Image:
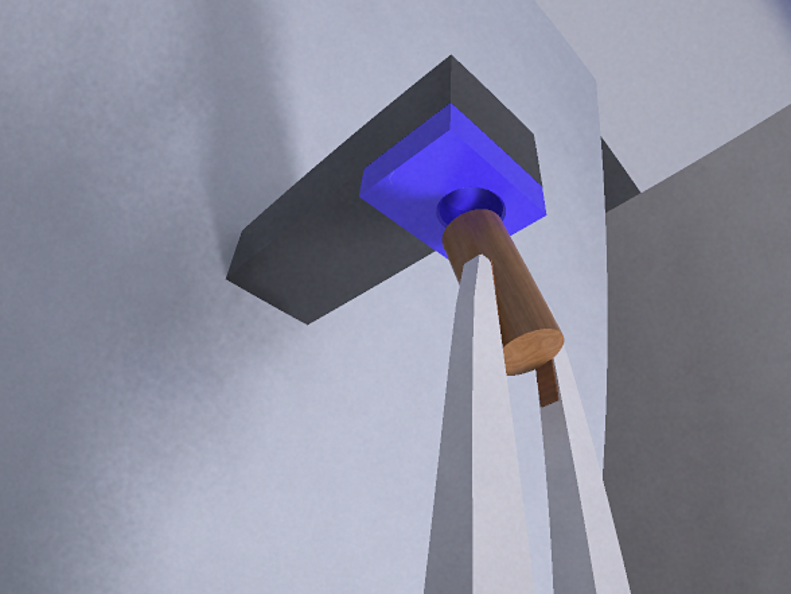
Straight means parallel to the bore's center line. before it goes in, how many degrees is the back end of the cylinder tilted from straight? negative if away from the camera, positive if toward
+3.3°
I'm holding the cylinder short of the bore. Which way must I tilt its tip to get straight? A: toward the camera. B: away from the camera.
A
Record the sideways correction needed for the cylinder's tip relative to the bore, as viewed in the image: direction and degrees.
Right, 17.9°
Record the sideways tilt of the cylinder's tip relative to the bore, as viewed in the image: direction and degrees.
Left, 17.9°
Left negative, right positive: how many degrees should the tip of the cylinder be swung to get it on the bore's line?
17.9°
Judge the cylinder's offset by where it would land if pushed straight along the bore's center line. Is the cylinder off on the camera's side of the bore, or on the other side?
the other side
